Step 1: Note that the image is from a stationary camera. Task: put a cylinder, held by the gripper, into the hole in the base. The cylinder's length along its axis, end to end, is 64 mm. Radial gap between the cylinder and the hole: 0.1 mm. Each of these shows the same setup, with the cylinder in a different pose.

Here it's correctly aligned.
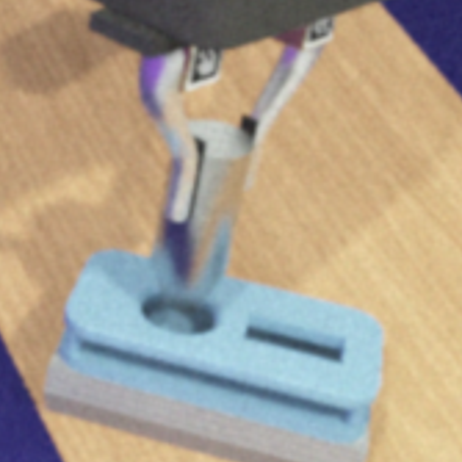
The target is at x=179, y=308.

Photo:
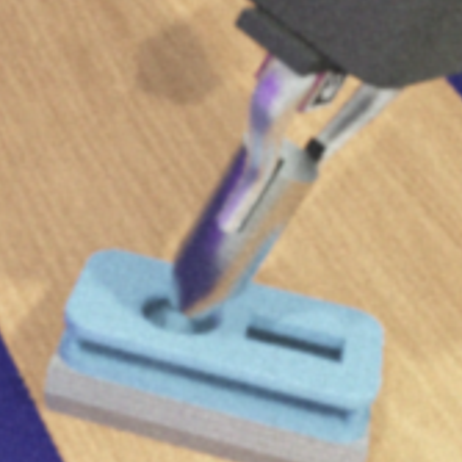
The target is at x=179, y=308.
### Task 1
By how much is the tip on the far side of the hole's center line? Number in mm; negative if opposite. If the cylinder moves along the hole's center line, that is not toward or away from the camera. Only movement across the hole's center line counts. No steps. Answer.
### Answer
-14.9
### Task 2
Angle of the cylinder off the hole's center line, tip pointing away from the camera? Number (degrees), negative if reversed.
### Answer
0.0
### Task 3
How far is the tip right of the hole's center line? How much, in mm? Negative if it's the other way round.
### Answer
2.4

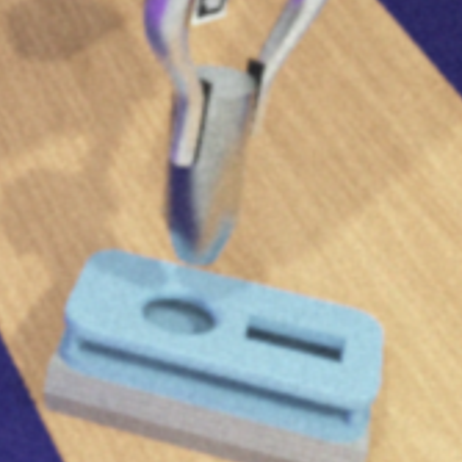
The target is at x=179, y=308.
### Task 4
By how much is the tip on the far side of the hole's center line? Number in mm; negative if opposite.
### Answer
-1.2
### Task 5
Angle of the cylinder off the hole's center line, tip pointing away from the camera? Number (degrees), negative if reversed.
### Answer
-1.5
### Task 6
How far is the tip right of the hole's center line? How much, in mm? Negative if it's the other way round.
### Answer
2.0

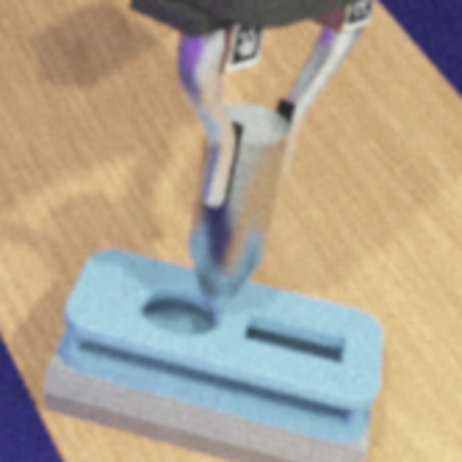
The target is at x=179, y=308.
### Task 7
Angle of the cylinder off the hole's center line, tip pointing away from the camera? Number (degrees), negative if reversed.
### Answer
2.0
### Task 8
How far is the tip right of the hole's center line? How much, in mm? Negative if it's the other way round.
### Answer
11.8

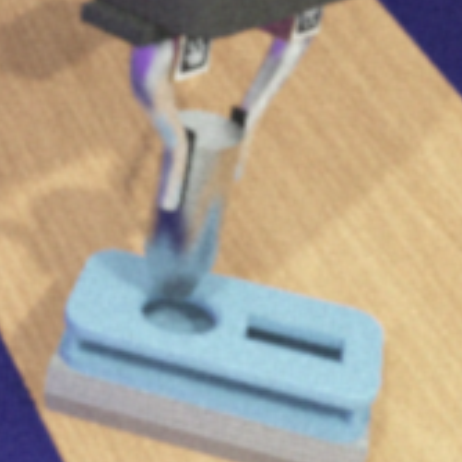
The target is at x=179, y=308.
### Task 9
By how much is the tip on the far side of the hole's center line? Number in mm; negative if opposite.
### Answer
8.4
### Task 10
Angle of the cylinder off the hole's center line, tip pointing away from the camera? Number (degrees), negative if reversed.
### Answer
0.2
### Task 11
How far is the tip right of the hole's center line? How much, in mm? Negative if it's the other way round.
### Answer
-3.7

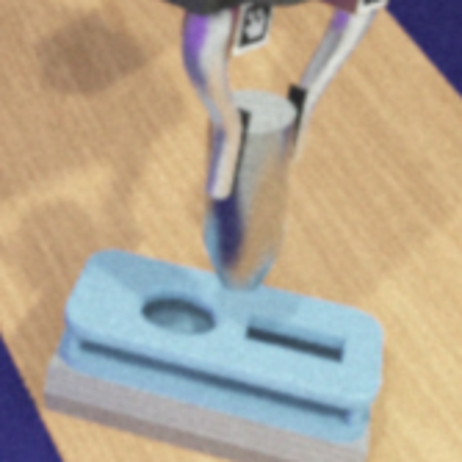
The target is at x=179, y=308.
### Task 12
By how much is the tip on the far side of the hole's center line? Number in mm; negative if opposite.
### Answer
-10.2
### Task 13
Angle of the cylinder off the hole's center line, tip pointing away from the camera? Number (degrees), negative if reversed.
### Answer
5.0
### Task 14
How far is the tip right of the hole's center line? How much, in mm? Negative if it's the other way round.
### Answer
17.9

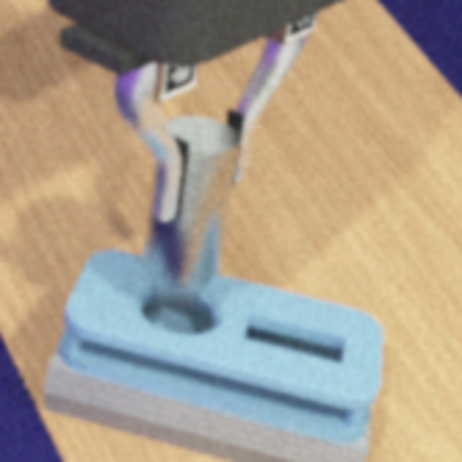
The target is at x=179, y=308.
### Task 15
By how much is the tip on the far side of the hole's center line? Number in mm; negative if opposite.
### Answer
0.6
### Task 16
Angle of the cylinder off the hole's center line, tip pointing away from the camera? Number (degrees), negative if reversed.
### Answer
-0.1
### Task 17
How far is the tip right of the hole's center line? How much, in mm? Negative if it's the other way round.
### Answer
-2.0

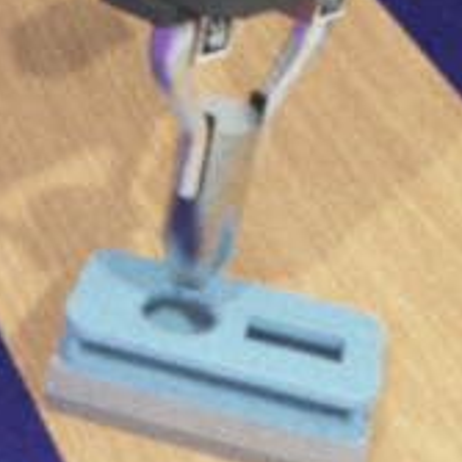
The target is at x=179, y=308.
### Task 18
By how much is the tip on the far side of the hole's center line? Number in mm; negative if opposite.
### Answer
2.2
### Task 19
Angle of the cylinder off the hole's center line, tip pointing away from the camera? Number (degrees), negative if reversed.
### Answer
0.0
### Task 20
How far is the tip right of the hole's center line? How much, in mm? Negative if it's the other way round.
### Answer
1.4
